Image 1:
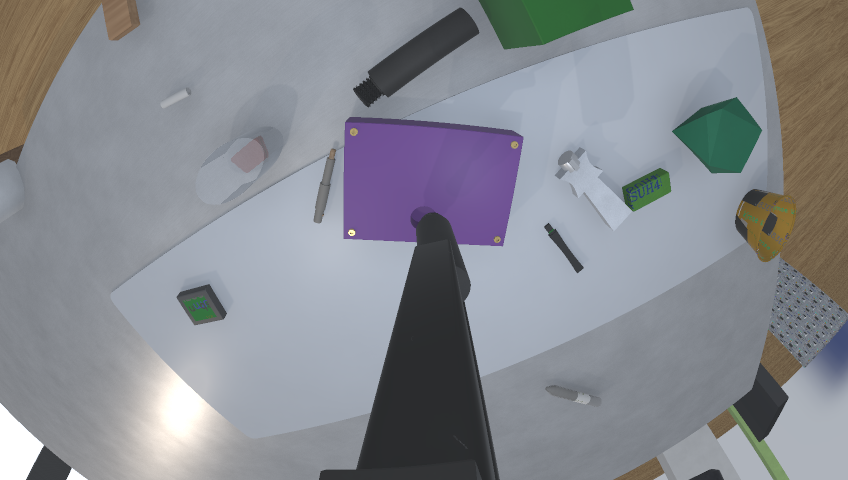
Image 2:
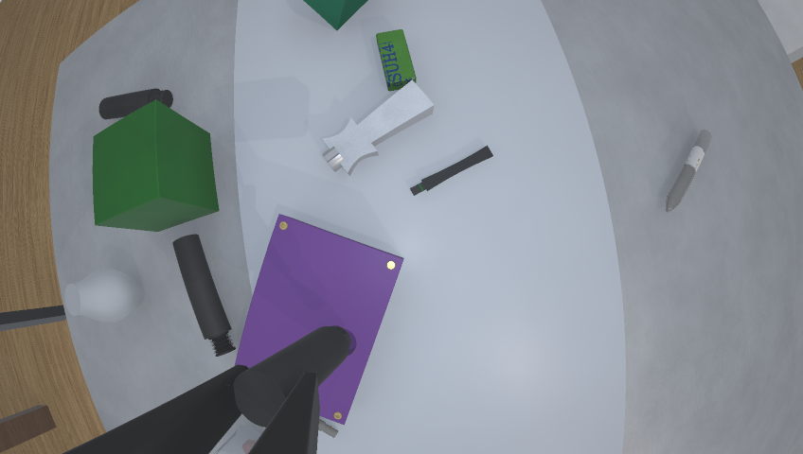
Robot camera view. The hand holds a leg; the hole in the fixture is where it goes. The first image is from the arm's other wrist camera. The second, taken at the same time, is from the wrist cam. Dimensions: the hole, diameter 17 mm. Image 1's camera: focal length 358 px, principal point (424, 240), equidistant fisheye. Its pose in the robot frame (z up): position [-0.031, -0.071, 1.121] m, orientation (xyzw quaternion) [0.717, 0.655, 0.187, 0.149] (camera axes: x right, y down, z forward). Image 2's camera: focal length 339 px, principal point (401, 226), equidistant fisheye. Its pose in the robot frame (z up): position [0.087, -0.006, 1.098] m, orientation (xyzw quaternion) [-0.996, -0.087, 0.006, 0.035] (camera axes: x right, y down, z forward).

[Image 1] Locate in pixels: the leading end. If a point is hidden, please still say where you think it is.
(432, 224)
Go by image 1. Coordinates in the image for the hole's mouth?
(423, 218)
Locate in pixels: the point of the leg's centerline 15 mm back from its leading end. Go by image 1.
(434, 232)
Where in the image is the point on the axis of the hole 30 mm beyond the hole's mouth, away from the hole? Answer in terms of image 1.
(427, 240)
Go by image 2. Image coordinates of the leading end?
(336, 339)
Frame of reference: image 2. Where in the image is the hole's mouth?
(341, 342)
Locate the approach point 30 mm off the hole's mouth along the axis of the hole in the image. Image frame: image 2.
(330, 358)
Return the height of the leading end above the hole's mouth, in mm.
11.7
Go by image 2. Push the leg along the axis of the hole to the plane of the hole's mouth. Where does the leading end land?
(340, 334)
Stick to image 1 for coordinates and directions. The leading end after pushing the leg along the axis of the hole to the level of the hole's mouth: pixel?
(430, 216)
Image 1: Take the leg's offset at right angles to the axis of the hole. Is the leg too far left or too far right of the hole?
right
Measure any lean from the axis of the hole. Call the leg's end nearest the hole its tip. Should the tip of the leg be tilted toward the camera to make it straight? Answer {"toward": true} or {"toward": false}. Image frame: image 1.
{"toward": true}
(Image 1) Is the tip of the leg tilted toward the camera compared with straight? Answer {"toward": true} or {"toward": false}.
{"toward": false}
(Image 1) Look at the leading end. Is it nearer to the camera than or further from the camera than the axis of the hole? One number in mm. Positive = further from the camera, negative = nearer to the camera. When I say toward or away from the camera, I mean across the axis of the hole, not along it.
-0.4
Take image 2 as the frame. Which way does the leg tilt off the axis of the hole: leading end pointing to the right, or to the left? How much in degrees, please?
7 degrees right
